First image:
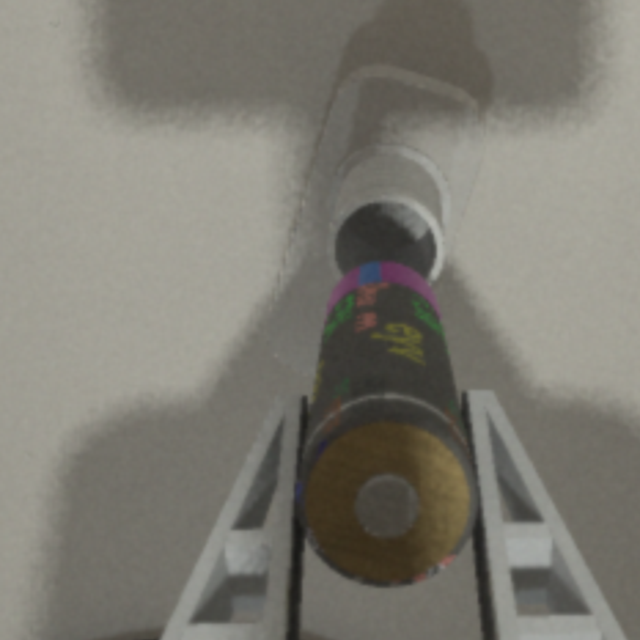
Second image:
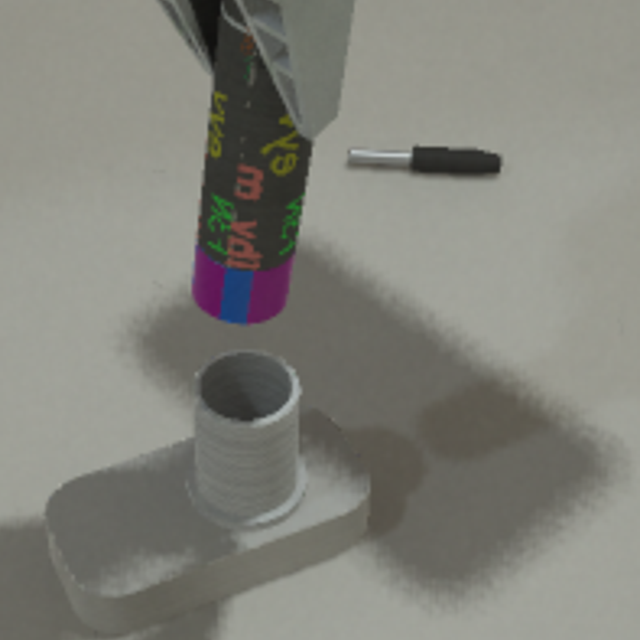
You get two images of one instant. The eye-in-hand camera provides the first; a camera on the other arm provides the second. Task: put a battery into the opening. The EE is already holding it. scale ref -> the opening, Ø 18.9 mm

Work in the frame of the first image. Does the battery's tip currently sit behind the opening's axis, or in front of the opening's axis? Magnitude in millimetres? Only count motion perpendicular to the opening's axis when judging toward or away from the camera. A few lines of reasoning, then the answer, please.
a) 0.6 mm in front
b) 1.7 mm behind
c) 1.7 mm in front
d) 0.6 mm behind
The first image: tip at (382, 317), opening at (385, 250)
The second image: tip at (239, 293), opening at (245, 386)
Let g be the gap along the axis, d the offset away from the first image's camera, and s the offset to the right in the first image
s ≈ 0.4 mm
In the first image it looks 10.6 mm out along the axis: 0.34 g + 0.94 d = 10.6
In the second image it looks 17.4 mm out along the axis: 0.69 g - 0.44 d - 0.58 s = 17.4
Solving: g = 26.6 mm, d = 1.7 mm
Answer: b
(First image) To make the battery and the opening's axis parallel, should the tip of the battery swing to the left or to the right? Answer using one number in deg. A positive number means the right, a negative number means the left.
2
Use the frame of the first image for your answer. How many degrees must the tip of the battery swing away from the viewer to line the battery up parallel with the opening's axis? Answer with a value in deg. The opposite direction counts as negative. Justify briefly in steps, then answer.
If it were straight, the battery would be seen about 23° from end-on
It's seen about 16° from end-on
Its rear end leans 23 - 16 = 7° toward the viewer, so its tip points away from the viewer
Answer: -7
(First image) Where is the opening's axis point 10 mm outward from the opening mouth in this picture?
(383, 269)
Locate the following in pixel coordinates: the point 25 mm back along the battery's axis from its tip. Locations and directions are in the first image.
(384, 369)
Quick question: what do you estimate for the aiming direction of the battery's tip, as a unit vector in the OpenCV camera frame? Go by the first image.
[0.00, -0.07, 1.00]
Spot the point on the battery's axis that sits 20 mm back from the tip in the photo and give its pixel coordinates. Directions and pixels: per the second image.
(250, 208)
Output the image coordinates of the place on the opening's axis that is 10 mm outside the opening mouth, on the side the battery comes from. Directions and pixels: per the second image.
(245, 351)
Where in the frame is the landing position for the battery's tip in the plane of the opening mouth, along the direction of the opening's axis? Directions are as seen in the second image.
(240, 391)
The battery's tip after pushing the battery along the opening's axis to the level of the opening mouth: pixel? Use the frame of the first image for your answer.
(387, 259)
